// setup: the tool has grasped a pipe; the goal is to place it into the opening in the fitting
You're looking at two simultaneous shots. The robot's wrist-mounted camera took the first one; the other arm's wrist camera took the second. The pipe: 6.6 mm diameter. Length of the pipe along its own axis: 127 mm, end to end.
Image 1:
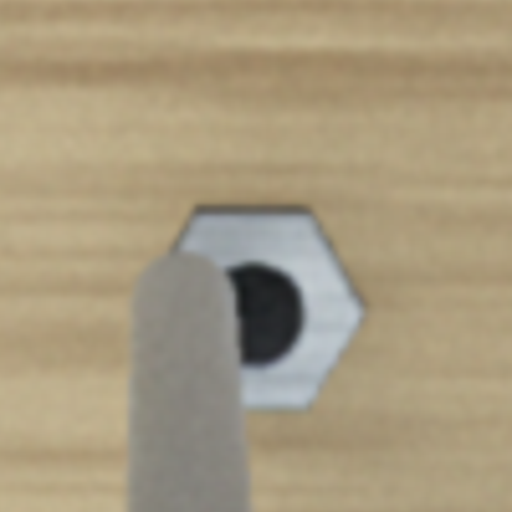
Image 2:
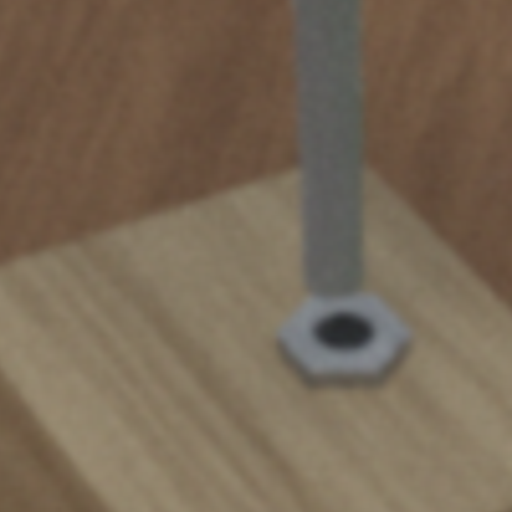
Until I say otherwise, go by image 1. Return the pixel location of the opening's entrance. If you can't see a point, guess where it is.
(252, 316)
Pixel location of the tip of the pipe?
(183, 303)
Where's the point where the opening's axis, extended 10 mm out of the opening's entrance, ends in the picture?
(256, 354)
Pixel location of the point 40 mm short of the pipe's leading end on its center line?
(188, 486)
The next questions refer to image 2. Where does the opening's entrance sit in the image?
(344, 329)
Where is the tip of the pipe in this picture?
(334, 280)
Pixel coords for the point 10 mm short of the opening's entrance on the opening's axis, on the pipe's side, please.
(342, 258)
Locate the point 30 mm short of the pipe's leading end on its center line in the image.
(328, 40)
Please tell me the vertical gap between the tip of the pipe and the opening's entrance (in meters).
0.012 m
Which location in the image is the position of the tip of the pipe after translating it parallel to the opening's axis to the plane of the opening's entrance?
(336, 363)
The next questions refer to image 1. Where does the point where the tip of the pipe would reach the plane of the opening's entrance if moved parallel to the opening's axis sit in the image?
(182, 260)
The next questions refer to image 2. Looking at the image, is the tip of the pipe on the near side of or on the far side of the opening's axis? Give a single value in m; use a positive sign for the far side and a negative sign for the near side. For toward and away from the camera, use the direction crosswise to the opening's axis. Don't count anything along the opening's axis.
-0.006
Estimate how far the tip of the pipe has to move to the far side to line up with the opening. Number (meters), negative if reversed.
0.006
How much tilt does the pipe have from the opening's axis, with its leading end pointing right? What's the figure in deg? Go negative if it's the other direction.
0
